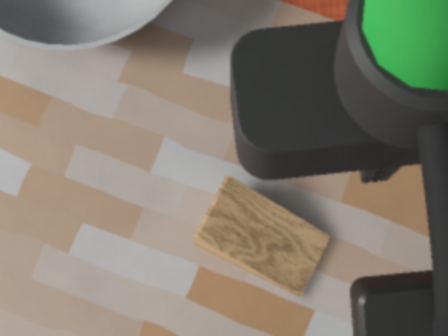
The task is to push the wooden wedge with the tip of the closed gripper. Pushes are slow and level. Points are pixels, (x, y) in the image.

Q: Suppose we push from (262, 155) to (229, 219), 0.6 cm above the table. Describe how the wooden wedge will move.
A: It slides, and turns counterclockwise by about 30° (seen from above).
